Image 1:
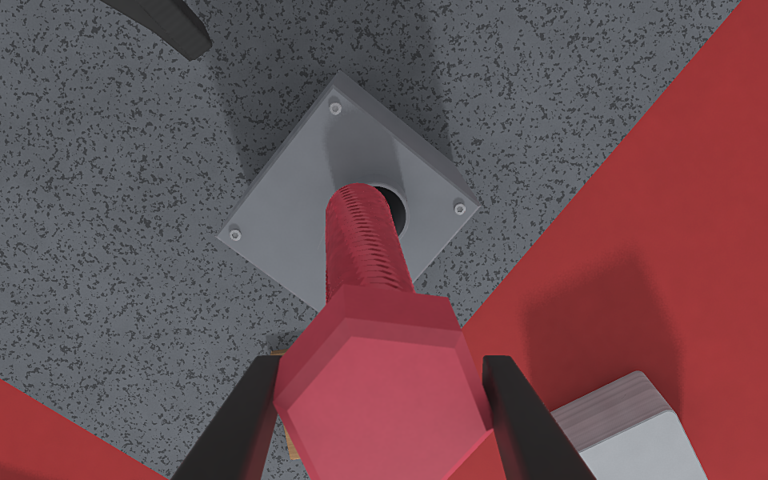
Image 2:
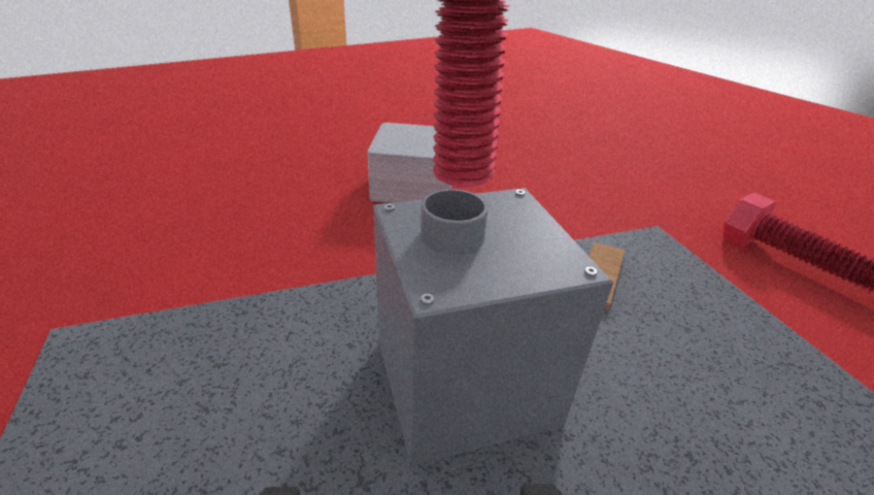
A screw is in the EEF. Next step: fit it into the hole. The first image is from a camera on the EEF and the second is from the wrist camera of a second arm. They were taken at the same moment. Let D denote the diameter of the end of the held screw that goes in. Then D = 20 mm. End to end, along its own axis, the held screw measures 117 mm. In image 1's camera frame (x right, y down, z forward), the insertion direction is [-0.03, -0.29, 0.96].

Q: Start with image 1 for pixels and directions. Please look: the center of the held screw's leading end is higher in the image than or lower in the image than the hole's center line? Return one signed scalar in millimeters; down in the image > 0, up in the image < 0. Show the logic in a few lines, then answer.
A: Tip at [357, 212], hole at [374, 216]
Gap along the axis ≈ 15.6 mm
Pushed straight in, it lands at [357, 200]
Its miss has a component of 16.3 px up in the image
Scale that way ≈ 2.94 px/mm
Offset = 16.3 / 2.94 = 5.5 mm
Final answer: -5.5
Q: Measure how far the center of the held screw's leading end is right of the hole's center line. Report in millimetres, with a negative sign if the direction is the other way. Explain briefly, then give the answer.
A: Tip at [357, 212], hole at [374, 216]
Gap along the axis ≈ 15.6 mm
Pushed straight in, it lands at [357, 200]
Its miss has a component of 16.8 px left
Scale that way ≈ 3.03 px/mm
Offset = 16.8 / 3.03 = 5.5 mm
Final answer: -5.5
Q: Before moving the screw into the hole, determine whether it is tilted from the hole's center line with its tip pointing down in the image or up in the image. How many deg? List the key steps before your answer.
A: Tip at [357, 212]
50 mm back along its center line: [365, 269]
If it were straight, that would be at [356, 265]
The difference has a component of 4.8 px down in the image
At about 3.91 px/mm, that's 4.8 / 3.91 = 1.2 mm
Its back end leans asin(1.2 / 50) = 1° that way, so its tip points up in the image
Final answer: up, 1°
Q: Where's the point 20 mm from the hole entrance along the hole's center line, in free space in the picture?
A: [375, 233]
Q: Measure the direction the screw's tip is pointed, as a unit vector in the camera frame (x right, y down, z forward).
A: [-0.07, -0.31, 0.95]
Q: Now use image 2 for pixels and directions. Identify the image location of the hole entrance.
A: [454, 204]
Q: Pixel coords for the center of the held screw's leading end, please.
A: [463, 174]
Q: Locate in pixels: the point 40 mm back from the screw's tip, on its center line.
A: [470, 36]
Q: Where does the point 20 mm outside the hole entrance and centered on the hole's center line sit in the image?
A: [458, 151]
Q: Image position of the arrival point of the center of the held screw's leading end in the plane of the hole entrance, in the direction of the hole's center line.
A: [459, 216]
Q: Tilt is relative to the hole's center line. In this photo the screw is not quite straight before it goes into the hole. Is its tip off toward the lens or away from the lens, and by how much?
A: Toward the lens, 3°
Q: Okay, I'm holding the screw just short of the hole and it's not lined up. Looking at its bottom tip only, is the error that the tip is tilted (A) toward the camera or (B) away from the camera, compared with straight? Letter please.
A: A
